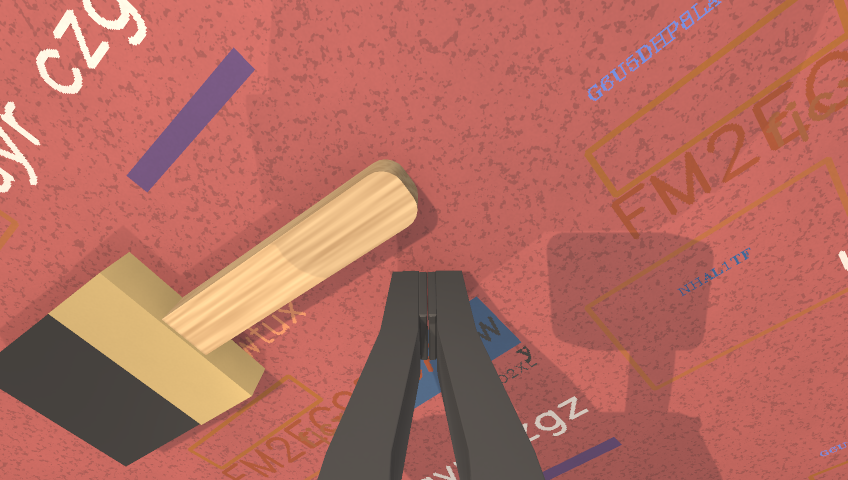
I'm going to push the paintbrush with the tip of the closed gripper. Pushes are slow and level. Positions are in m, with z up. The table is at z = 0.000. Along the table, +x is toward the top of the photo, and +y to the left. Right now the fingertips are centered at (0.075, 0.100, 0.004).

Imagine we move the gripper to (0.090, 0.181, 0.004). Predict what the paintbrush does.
It slides, and turns counterclockwise by about 35° (seen from above).

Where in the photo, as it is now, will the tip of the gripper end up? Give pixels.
(168, 253)

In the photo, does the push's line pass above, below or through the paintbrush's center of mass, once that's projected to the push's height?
Above it

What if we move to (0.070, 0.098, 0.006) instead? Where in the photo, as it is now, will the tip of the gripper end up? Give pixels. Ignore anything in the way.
(433, 308)
